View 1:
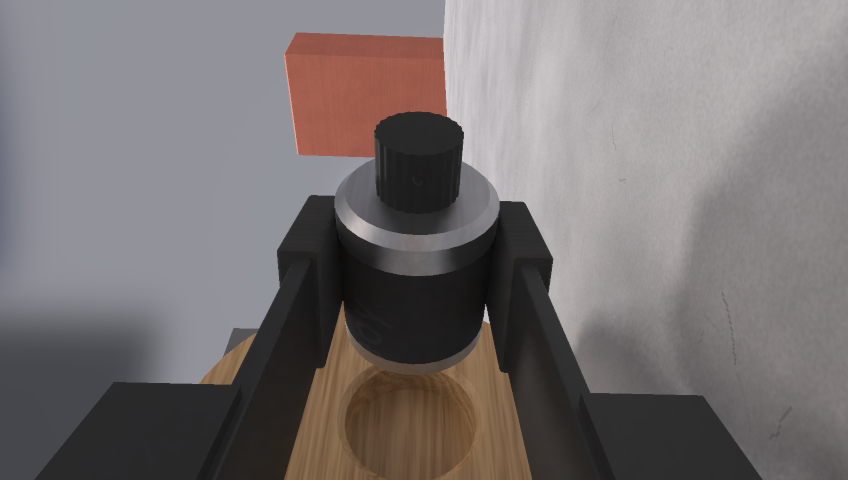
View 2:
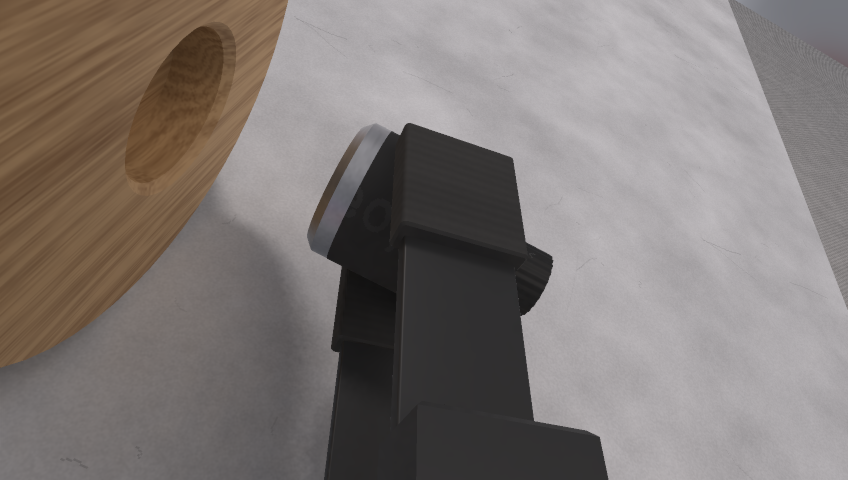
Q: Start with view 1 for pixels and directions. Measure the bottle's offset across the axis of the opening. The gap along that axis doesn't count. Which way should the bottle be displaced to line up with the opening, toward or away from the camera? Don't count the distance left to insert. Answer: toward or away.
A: toward
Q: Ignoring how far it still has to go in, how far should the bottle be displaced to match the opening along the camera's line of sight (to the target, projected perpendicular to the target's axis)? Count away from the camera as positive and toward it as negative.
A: -1.8 mm
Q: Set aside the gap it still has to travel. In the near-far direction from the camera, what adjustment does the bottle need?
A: Move it nearer the camera.
